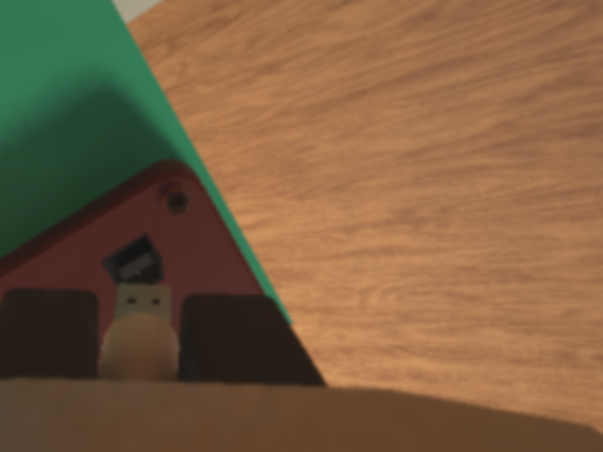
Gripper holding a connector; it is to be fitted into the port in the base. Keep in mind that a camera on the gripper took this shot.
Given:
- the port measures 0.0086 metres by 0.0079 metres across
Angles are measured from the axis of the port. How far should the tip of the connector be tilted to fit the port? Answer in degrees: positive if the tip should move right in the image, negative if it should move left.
-4°
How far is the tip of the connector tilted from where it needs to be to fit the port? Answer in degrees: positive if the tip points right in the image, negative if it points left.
+4°
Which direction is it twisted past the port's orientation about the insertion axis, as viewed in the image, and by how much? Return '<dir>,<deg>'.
clockwise,33
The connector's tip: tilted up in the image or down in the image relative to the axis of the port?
Up
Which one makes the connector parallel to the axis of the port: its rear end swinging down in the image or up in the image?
Up
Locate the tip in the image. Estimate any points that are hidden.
(144, 305)
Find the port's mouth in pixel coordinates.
(136, 267)
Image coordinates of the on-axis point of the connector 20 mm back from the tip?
(138, 373)
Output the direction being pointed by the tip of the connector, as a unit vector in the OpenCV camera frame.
[0.06, -0.54, 0.84]
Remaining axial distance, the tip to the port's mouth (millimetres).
Hard to tell when looking along the axis: probably 11 to 28 mm. A look from the side would help.
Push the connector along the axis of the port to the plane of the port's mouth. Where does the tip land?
(139, 264)
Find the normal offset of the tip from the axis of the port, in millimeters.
0.8 mm
